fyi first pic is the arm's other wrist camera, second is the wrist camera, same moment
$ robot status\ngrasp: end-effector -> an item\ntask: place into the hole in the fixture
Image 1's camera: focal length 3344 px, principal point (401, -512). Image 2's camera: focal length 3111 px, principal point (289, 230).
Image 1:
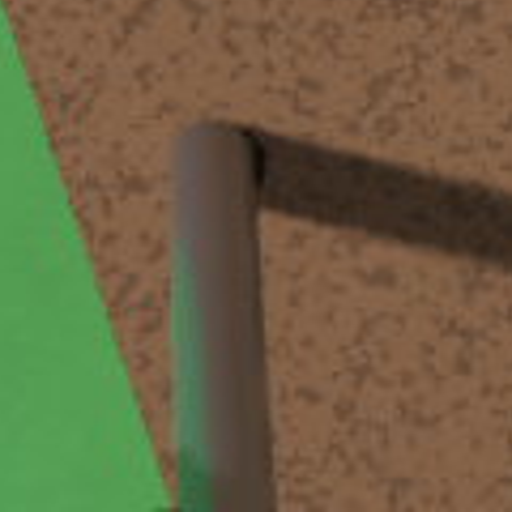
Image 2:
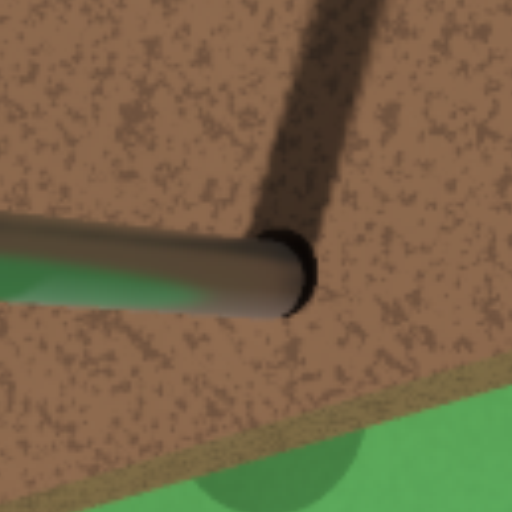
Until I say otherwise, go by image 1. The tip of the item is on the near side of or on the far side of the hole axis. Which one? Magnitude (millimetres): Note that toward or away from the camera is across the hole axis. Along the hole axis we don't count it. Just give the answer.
near side, 1 mm
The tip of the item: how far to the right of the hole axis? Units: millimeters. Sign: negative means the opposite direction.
0
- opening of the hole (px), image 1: (218, 165)
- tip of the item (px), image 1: (210, 158)
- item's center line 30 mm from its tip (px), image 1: (224, 471)
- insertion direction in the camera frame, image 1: [-0.08, -0.30, 0.95]
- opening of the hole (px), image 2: (278, 273)
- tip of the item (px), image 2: (268, 280)
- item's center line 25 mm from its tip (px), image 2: (43, 260)
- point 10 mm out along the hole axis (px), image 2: (195, 265)
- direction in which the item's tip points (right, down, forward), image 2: [0.47, 0.06, 0.88]
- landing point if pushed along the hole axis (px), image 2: (269, 280)
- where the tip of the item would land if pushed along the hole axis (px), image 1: (210, 156)
